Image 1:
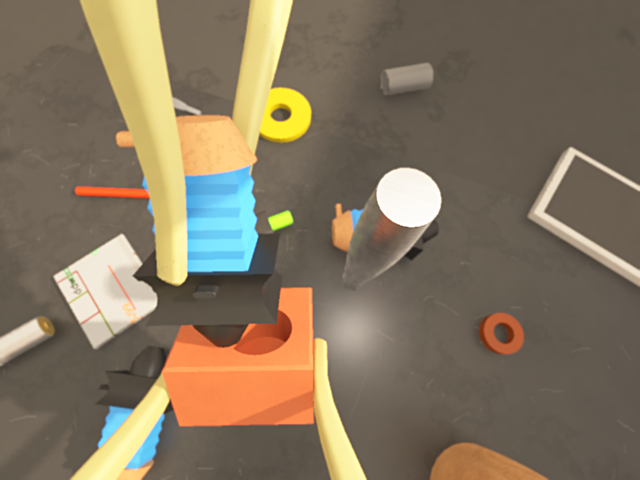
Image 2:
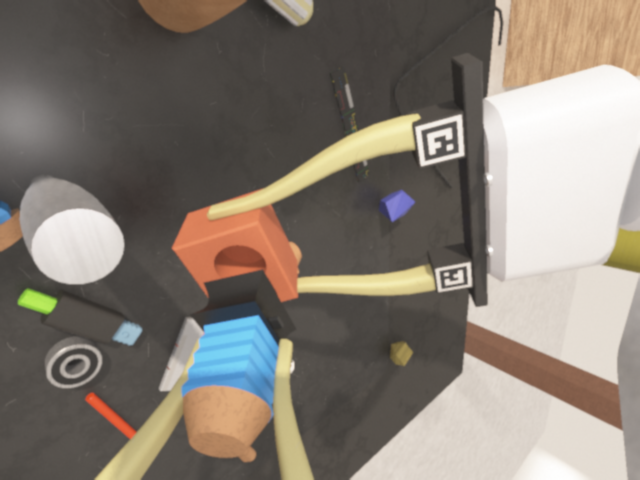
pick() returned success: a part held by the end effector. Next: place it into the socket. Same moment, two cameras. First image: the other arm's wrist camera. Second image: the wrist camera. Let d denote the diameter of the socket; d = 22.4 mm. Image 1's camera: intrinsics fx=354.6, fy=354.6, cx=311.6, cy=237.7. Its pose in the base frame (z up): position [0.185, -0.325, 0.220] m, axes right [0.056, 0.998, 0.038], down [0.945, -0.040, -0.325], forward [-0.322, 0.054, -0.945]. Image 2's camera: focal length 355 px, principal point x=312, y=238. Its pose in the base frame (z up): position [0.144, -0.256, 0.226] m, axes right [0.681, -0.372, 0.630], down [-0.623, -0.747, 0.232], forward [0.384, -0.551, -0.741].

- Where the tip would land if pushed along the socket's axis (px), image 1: x=226, y=338
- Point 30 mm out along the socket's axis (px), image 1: x=250, y=254
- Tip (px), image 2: x=258, y=280
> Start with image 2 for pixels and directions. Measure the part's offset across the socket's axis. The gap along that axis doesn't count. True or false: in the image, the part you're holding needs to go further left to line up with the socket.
True
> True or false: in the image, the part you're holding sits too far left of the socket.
False
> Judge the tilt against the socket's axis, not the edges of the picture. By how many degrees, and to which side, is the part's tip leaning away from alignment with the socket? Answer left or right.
4.8 degrees, right
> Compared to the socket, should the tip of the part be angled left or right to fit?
Left.
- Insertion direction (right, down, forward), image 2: [-0.04, -0.58, 0.81]
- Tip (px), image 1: x=226, y=337
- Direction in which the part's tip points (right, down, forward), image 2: [0.06, -0.61, 0.79]
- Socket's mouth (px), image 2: x=240, y=266
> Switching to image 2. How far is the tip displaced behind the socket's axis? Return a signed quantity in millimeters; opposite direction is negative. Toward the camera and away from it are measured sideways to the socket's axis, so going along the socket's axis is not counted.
6.4
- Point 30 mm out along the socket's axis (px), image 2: x=229, y=319
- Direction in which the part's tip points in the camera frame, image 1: [0.01, 0.91, 0.42]
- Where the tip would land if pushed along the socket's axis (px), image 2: x=258, y=279
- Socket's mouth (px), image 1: x=259, y=329
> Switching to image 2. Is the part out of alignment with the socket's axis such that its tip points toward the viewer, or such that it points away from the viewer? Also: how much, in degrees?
Toward, 3.1°
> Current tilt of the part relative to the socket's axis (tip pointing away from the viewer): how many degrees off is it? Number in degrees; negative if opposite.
-3.1
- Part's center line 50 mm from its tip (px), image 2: x=232, y=386
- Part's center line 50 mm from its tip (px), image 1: x=205, y=190
